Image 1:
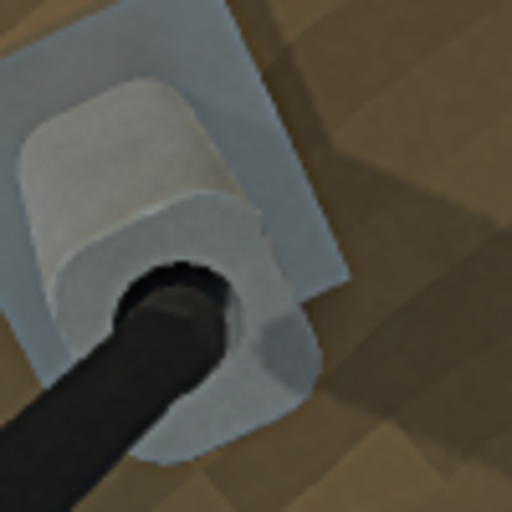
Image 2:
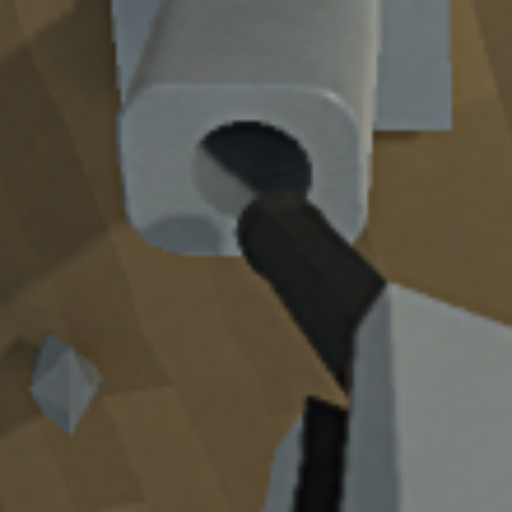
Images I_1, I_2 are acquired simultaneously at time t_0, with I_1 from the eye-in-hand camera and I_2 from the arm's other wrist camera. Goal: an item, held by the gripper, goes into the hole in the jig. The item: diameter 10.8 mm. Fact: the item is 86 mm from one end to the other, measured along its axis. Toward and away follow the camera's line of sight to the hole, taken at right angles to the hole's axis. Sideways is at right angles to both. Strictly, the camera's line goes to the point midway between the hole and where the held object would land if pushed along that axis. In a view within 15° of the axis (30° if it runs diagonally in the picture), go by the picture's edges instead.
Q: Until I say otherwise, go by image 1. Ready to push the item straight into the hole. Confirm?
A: Not yet. Tilt the item's rear end 22.5° to the right and 13.5° away from the viewer, pivoting on its leading end. Shift the item 4.7 mm away from the viewer. Then push it straight in.
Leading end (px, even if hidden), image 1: (184, 330)
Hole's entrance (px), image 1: (178, 325)
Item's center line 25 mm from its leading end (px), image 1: (109, 402)
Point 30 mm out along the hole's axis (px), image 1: (220, 429)
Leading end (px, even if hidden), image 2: (279, 230)
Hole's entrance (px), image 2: (251, 172)
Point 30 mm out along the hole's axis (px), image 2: (225, 302)
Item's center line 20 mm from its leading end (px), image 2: (305, 262)
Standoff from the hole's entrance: 13.1 mm
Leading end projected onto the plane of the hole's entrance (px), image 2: (287, 177)
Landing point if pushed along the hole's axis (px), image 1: (168, 289)
